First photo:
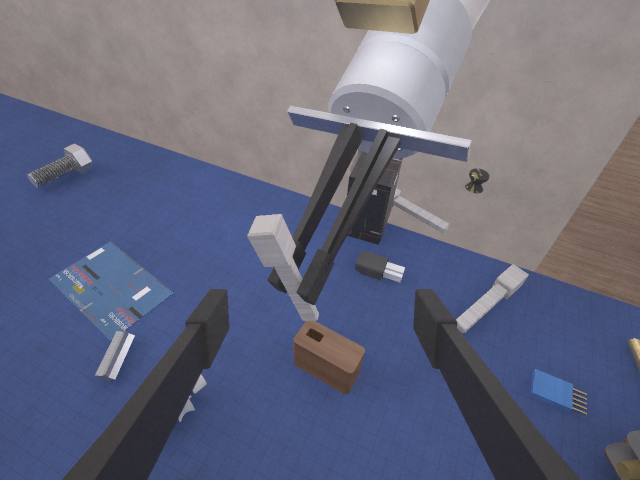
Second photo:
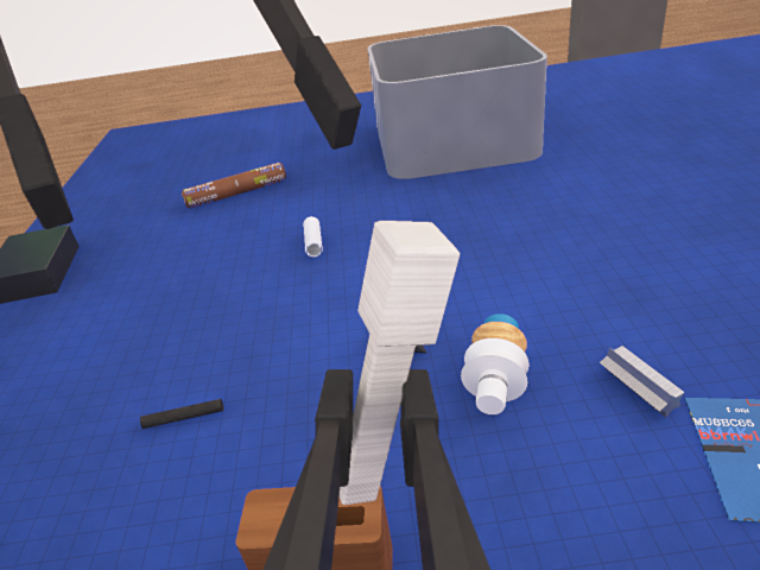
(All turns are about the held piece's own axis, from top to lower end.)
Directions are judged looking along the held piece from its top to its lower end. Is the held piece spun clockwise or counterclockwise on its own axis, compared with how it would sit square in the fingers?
counterclockwise
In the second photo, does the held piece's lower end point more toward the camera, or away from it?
away
